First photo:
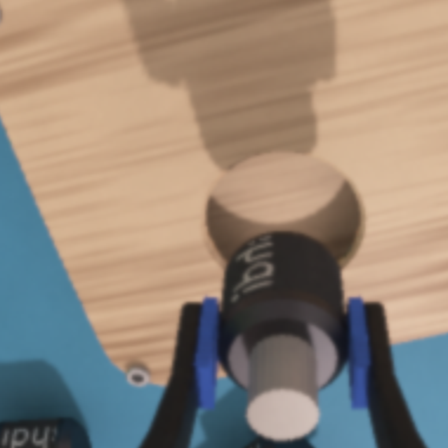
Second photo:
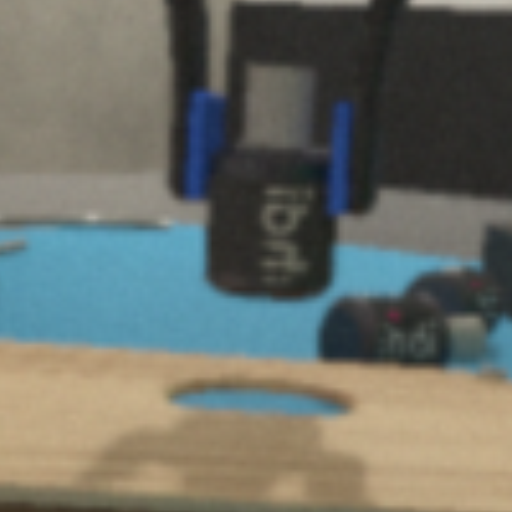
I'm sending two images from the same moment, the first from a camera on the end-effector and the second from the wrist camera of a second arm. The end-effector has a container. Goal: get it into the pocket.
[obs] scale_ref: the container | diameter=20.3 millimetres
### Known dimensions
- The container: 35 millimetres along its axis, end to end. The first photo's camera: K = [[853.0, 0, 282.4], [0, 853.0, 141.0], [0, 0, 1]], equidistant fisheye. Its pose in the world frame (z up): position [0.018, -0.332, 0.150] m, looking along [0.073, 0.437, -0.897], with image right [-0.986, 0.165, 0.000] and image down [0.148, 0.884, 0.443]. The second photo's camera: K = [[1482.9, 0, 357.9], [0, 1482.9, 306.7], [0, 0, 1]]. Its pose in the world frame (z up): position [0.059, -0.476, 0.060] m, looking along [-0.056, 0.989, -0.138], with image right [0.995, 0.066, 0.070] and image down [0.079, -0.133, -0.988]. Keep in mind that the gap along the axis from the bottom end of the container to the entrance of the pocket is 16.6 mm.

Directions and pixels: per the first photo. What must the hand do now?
It's lined up and straight, so push it straight in.
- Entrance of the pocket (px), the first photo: x=282, y=223
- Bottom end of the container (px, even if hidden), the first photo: x=282, y=274
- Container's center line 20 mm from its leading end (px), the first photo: x=282, y=348
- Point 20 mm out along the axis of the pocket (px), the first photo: x=282, y=285
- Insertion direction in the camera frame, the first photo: [0.00, -0.44, 0.90]
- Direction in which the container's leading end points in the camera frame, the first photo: [0.00, -0.44, 0.90]
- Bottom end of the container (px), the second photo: x=267, y=293
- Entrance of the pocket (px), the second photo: x=261, y=397
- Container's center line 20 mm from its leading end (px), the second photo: x=275, y=165
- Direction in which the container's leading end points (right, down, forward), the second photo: [-0.07, 0.99, 0.14]
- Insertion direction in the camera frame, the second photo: [-0.07, 0.99, 0.14]
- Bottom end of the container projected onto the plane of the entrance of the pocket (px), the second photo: x=261, y=397
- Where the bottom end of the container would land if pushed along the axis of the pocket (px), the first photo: x=282, y=223
